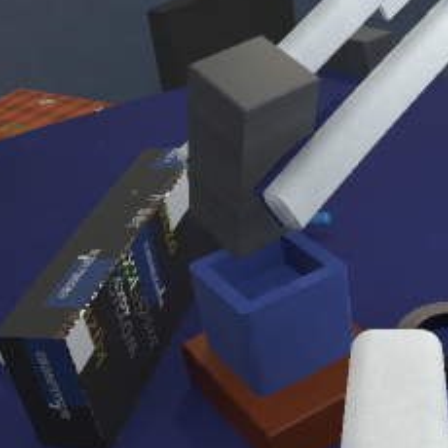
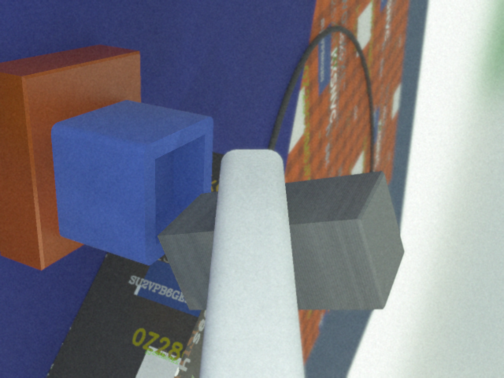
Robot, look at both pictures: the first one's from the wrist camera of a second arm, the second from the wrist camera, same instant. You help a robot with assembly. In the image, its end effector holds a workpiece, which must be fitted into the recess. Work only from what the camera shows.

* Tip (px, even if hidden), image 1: (244, 220)
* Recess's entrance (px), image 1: (265, 265)
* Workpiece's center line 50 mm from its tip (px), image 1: (252, 89)
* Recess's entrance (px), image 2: (181, 188)
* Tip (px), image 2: (193, 250)
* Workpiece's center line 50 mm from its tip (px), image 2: (358, 239)
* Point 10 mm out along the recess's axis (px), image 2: (211, 196)
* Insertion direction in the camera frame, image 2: [-0.90, -0.22, 0.38]
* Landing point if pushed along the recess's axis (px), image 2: (173, 243)
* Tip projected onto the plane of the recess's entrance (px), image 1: (248, 239)

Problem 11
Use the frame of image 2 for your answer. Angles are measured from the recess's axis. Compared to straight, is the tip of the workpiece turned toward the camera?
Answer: No

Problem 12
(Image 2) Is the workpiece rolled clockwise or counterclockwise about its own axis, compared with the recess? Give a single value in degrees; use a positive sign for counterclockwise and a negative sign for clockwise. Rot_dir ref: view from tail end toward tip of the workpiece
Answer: 8

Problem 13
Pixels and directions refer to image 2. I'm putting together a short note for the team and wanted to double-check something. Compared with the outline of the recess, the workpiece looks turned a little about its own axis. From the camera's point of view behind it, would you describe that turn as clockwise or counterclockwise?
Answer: Counterclockwise

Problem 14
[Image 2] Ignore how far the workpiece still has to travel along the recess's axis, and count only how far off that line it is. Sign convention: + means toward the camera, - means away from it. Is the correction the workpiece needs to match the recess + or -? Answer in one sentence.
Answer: The correction is +.

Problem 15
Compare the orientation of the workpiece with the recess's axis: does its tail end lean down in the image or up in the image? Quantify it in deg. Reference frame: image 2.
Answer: Up, 17°

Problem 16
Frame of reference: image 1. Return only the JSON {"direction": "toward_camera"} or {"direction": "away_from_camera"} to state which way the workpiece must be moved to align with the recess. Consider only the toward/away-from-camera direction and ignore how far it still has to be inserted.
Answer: {"direction": "toward_camera"}
